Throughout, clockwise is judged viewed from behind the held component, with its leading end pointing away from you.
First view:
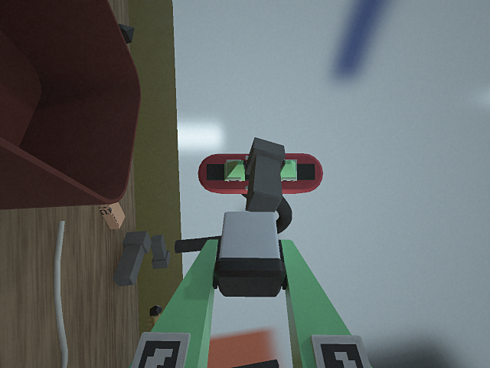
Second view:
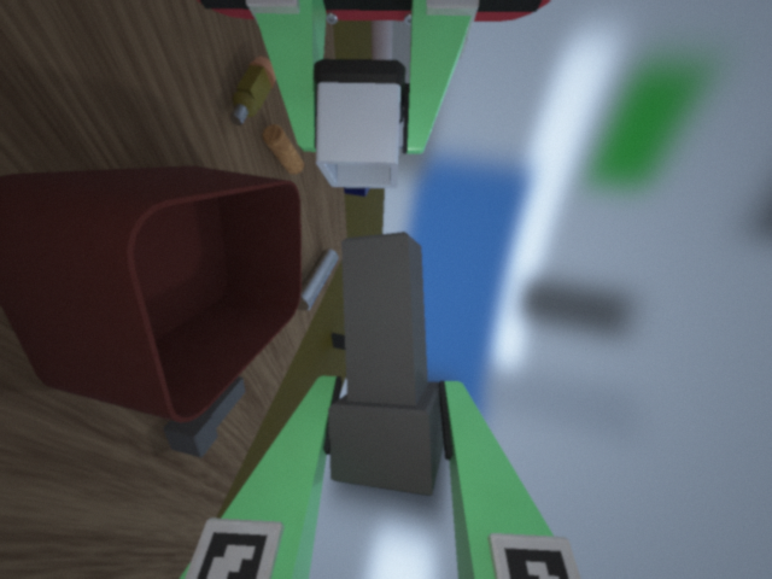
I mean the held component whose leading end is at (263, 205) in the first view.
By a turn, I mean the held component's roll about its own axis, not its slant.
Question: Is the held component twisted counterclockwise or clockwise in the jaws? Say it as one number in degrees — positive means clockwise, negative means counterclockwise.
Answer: -16
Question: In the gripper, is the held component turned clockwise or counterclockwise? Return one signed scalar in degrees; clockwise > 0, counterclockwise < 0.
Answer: -16
